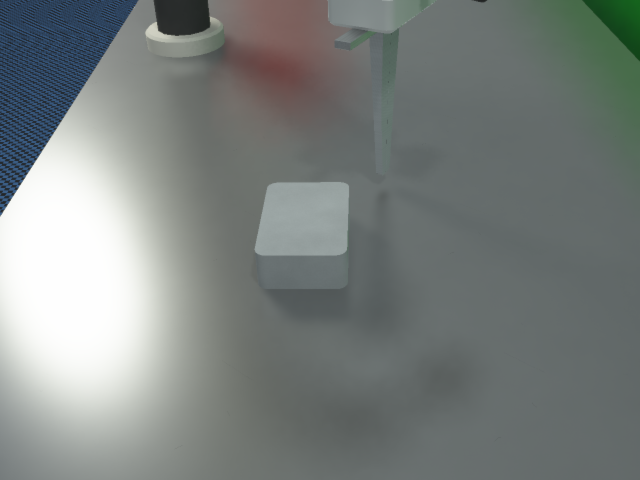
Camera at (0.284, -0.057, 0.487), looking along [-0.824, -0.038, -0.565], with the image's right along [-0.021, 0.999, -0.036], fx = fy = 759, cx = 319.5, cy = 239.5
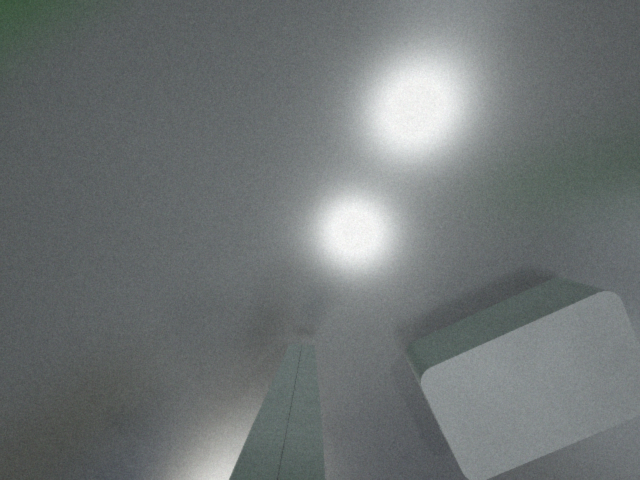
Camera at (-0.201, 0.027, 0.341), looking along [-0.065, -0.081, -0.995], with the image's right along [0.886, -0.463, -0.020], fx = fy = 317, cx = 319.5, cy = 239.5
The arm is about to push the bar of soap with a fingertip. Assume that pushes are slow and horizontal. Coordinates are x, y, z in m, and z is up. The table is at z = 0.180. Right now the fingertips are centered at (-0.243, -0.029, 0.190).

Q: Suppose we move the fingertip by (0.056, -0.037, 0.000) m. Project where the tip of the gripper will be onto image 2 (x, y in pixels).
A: (436, 362)

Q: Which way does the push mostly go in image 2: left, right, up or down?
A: right

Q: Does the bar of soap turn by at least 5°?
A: No
